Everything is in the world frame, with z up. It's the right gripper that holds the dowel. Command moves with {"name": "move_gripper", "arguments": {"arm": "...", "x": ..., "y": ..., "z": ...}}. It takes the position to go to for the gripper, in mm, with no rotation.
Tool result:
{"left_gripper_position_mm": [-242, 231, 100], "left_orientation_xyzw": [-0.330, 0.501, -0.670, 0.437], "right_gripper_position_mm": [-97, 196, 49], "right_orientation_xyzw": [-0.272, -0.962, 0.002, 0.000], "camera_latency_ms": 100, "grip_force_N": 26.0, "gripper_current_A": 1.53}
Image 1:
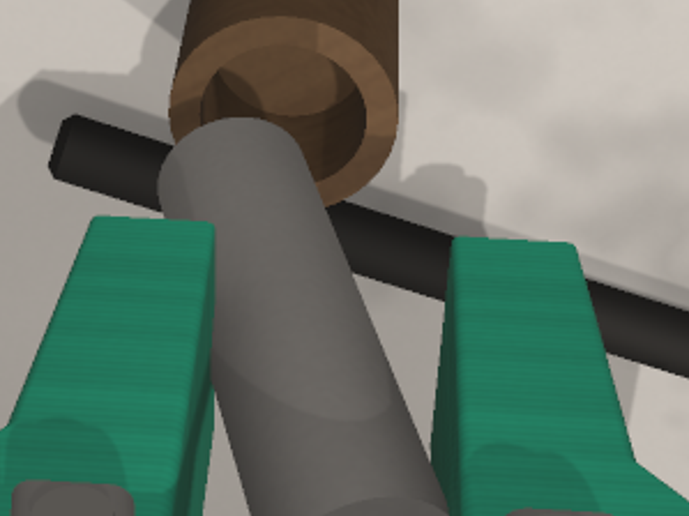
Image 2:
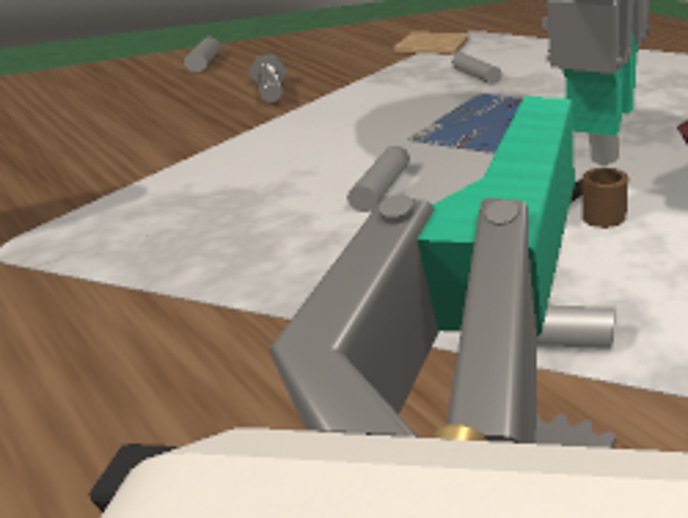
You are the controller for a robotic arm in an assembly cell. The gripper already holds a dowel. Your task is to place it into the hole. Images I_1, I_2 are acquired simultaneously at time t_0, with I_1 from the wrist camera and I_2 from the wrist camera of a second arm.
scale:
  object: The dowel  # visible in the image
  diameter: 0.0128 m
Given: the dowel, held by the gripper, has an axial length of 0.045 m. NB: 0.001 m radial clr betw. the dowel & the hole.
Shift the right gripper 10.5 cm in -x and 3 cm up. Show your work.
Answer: Now at [-97, 196, 49]
Move by [-105, 0, 30]
x: -97 - 105 = -202
y: 196 + 0 = 196
z: 49 + 30 = 79
Final answer: {"name": "move_gripper", "arguments": {"arm": "right", "x": -202, "y": 196, "z": 79}}

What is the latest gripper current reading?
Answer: 1.53 A
